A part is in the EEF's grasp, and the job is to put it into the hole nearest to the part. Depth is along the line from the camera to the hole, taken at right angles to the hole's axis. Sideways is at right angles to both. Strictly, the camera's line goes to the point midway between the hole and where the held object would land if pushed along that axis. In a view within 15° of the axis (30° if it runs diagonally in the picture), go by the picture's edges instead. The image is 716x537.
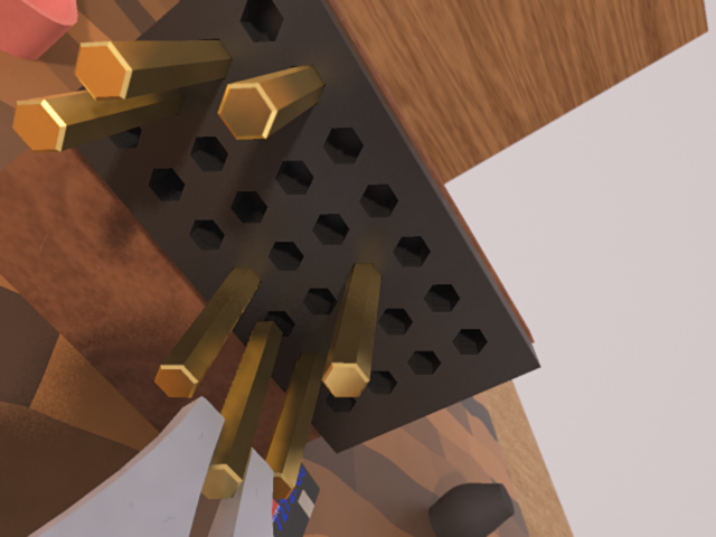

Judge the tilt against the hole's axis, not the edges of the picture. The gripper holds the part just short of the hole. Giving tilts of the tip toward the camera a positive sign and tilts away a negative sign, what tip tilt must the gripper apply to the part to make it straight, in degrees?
+6°

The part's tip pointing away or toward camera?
away

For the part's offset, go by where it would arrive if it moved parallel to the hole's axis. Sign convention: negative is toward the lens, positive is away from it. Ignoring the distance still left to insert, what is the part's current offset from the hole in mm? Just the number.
2.3

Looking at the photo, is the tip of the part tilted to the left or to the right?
To the left.

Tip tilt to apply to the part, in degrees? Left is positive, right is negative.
-4°

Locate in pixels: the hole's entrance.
(278, 324)

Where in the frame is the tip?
(267, 333)

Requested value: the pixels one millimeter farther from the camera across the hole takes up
3.1

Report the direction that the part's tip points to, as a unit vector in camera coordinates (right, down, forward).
[-0.02, -0.37, 0.93]

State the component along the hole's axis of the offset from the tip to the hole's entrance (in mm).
2.5

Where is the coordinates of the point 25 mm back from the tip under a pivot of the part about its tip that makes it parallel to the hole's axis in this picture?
(237, 394)

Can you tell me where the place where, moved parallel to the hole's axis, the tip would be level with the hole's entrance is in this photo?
(269, 327)
